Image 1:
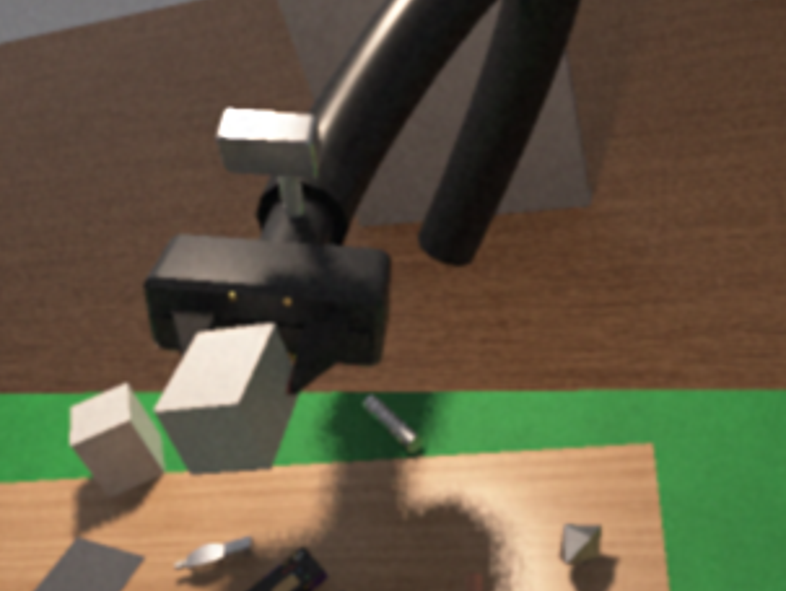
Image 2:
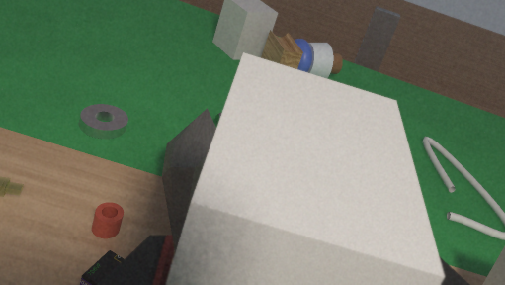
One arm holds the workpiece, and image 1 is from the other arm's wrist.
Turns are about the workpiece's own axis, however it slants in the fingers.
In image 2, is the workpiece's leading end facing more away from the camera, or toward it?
Away
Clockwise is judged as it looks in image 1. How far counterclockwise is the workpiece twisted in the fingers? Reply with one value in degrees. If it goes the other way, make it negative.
+17
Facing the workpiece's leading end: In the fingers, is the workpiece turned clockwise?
No
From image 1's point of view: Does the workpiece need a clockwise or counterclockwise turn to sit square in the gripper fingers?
Clockwise
